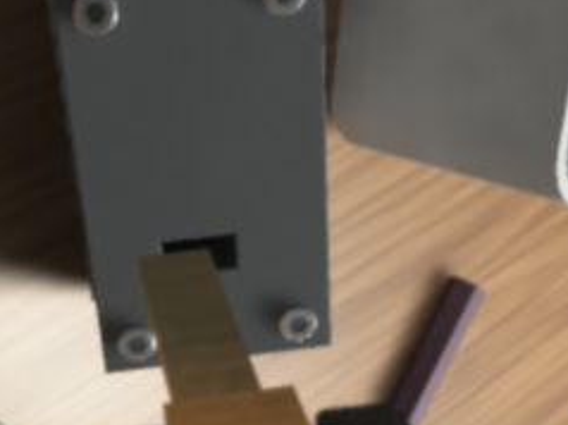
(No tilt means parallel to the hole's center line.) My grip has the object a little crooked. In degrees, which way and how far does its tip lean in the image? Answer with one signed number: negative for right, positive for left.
2°
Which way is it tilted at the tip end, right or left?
left
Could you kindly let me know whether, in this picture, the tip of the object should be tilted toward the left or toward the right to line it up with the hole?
The tip should be tilted toward the right.
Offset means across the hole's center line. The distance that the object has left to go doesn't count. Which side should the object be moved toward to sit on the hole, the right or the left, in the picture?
right
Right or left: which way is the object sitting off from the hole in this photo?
left
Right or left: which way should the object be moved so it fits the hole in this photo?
right
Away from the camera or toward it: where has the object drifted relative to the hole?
Toward it
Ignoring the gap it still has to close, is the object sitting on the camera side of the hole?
Yes
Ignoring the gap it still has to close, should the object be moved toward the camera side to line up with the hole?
No
